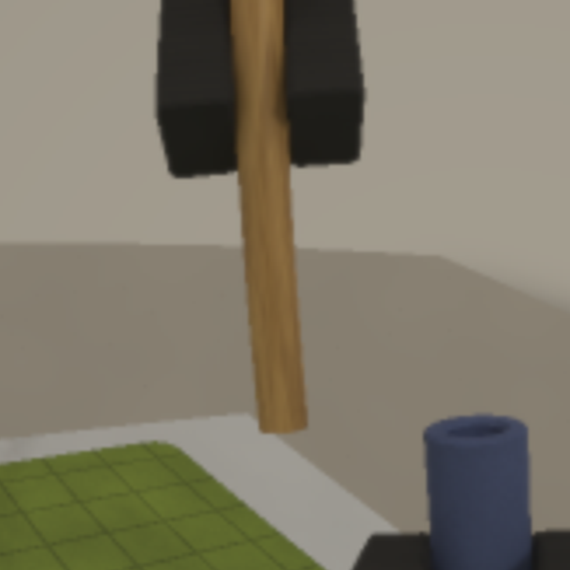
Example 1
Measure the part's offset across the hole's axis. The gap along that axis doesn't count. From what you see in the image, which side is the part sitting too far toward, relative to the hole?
The left
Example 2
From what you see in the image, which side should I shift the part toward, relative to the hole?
The right
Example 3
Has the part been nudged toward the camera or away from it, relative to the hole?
Away from it
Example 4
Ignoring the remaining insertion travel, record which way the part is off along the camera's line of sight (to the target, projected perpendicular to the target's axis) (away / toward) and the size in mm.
Away, 6.9 mm
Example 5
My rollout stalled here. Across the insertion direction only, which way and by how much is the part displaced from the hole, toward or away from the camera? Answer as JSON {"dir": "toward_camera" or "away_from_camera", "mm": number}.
{"dir": "away_from_camera", "mm": 6.9}
